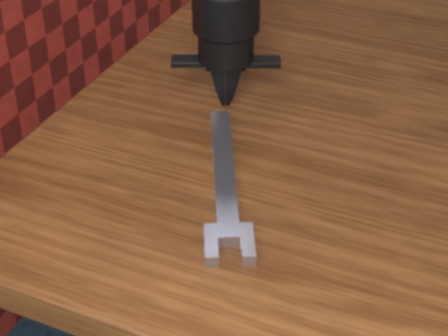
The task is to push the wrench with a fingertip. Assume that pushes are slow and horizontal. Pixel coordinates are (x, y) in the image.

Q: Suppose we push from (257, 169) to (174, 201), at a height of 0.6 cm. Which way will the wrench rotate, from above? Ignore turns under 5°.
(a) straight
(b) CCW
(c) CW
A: b
